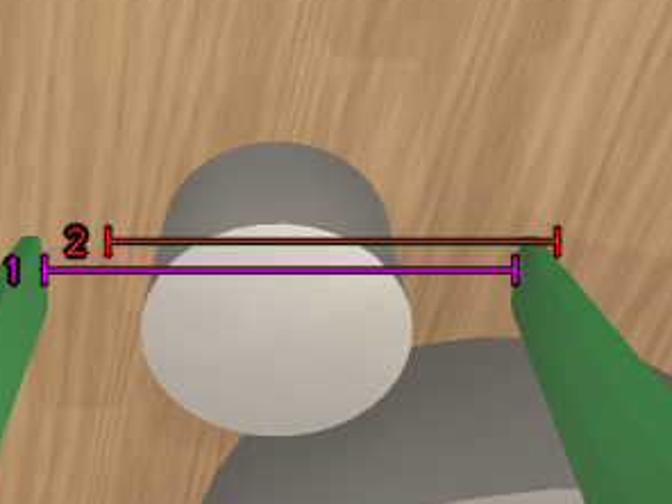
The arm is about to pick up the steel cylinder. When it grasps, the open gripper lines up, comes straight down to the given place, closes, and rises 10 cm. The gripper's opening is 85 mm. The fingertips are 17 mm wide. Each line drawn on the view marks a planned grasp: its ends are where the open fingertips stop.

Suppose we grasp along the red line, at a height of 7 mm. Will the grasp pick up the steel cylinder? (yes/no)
yes
